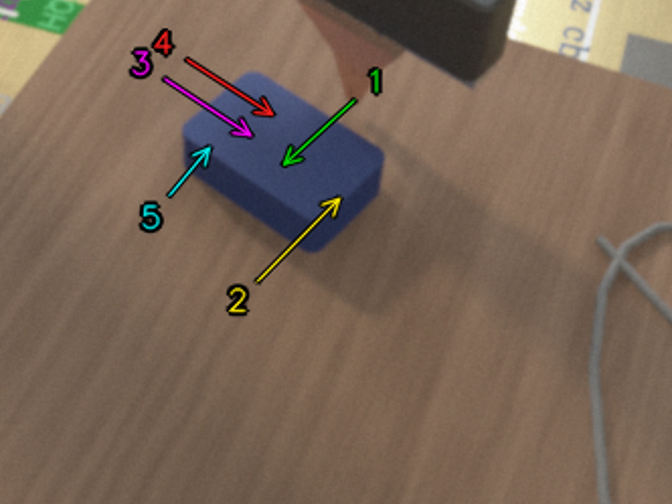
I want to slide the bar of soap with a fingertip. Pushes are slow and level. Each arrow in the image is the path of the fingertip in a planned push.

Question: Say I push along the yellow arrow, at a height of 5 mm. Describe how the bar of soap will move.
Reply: It slides, and turns counterclockwise by about 30° (seen from above).
